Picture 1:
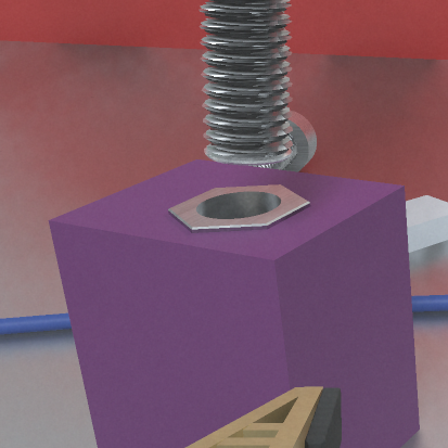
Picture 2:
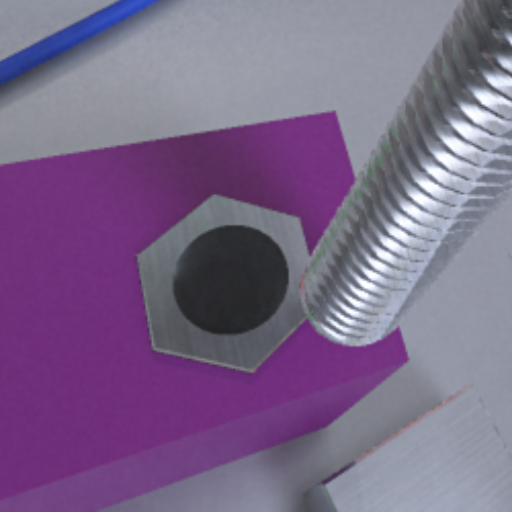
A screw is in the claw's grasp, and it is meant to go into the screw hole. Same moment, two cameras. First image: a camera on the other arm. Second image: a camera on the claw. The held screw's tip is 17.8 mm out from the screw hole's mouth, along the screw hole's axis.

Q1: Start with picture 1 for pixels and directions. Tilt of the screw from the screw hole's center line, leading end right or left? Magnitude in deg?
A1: 6 degrees left
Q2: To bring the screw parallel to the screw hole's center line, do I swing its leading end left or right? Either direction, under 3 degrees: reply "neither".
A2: right
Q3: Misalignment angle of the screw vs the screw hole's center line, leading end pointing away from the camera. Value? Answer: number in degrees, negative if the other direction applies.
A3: -1
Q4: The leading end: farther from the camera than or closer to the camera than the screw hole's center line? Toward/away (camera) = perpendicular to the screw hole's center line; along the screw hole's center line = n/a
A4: closer
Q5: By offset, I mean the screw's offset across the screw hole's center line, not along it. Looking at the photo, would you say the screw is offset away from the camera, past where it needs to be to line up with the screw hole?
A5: No
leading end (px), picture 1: [248, 155]
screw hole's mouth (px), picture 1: [238, 204]
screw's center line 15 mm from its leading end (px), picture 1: [247, 88]
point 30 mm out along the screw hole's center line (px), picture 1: [222, 84]
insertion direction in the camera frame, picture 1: [0.05, 0.90, 0.43]
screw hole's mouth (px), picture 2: [232, 278]
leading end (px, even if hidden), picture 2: [353, 292]
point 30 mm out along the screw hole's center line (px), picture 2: [257, 221]
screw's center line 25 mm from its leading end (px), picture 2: [397, 230]
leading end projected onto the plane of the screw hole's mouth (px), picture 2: [330, 319]
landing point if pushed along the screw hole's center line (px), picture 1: [258, 229]
